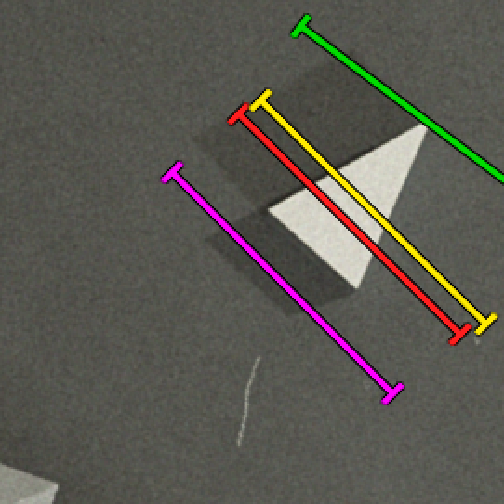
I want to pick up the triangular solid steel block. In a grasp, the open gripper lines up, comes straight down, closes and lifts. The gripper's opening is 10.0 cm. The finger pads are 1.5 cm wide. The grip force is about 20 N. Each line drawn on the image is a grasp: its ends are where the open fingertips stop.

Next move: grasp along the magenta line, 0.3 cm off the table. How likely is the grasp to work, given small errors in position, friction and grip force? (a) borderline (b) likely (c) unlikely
c
